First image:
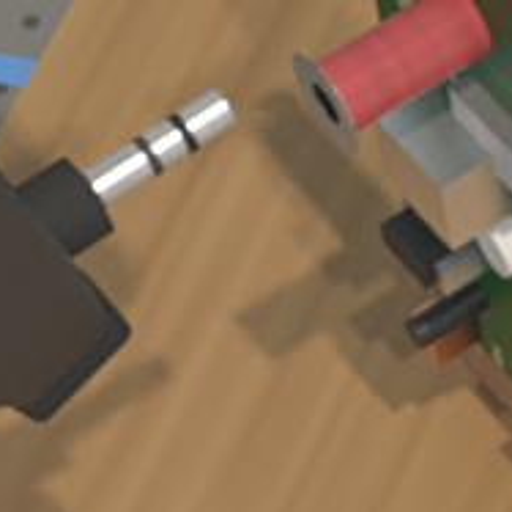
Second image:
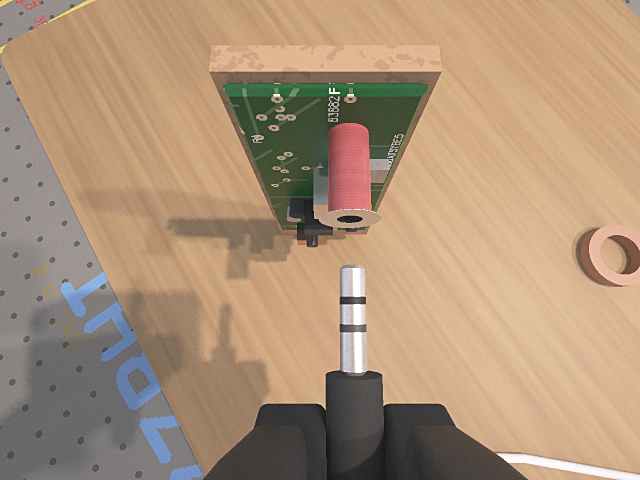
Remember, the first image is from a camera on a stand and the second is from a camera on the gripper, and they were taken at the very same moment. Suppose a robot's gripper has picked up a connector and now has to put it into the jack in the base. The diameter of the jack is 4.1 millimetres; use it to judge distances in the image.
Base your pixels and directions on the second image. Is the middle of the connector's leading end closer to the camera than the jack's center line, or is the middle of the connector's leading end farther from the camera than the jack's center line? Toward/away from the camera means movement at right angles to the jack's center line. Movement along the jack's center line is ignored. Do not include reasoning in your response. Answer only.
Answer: closer
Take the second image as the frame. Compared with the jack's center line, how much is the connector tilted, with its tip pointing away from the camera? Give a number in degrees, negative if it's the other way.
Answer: -3
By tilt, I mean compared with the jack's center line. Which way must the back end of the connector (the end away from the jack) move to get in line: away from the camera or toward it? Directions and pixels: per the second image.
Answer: Toward it
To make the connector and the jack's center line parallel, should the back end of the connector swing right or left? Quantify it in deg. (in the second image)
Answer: 0°
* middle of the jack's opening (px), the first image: (326, 103)
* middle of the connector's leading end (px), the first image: (228, 104)
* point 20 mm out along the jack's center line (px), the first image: (130, 221)
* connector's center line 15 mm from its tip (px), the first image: (78, 200)
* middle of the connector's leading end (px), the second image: (352, 265)
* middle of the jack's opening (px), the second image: (349, 219)
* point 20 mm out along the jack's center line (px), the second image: (352, 351)
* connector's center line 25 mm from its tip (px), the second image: (355, 469)
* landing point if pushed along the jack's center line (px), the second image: (350, 206)
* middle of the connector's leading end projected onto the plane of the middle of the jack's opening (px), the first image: (312, 54)
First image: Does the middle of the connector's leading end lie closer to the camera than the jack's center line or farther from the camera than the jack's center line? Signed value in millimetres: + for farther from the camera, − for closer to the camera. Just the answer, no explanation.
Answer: -4.6
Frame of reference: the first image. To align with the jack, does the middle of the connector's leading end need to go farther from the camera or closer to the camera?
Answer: farther
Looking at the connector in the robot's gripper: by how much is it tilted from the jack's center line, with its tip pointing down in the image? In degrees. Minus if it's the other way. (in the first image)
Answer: -2
